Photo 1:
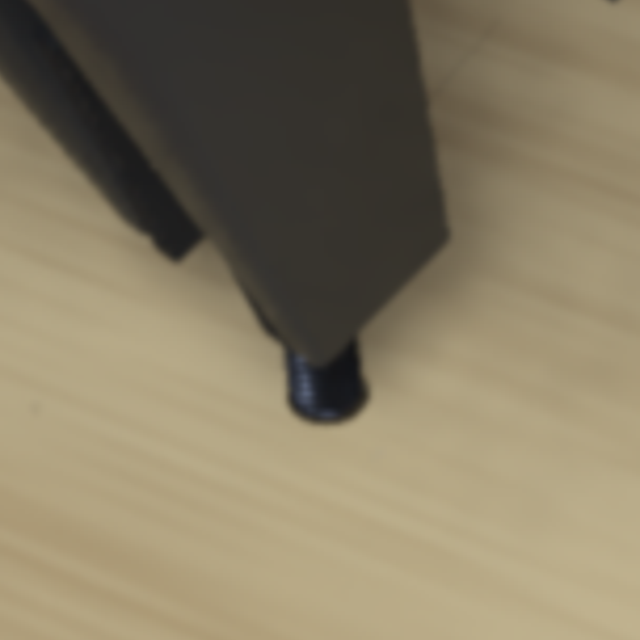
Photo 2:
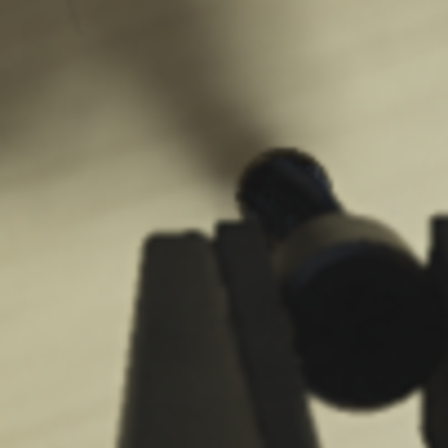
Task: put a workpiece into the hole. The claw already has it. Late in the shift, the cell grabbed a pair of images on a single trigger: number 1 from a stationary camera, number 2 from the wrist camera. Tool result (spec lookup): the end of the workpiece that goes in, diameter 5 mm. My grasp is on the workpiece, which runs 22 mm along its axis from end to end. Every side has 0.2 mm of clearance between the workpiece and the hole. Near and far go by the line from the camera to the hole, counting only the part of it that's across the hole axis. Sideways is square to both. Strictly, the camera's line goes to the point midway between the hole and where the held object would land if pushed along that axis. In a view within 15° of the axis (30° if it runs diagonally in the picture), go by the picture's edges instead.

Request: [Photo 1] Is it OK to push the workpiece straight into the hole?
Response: Yes. It's lined up and straight, so push it straight in.
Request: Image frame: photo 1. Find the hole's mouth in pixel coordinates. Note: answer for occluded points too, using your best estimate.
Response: (328, 394)
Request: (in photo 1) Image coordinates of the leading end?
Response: (326, 392)
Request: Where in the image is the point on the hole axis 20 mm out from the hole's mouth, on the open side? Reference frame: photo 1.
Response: (303, 175)
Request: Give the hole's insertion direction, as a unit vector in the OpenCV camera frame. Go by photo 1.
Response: [0.04, 0.64, 0.77]
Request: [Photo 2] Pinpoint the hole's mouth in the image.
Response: (284, 196)
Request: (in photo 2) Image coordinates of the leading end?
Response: (283, 198)
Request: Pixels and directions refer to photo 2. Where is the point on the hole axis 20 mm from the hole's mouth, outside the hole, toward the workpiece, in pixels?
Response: (354, 313)
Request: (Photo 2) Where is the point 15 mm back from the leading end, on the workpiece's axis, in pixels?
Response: (334, 282)
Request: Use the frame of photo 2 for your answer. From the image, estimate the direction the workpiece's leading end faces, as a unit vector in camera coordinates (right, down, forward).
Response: [-0.04, -0.03, 1.00]
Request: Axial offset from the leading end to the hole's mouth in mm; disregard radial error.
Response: 0.2 mm
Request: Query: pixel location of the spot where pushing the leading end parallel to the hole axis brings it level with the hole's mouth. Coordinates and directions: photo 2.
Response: (282, 197)
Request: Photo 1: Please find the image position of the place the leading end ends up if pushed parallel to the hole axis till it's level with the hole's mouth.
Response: (326, 394)
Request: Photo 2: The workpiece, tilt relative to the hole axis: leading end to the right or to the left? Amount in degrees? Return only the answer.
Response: 0 degrees
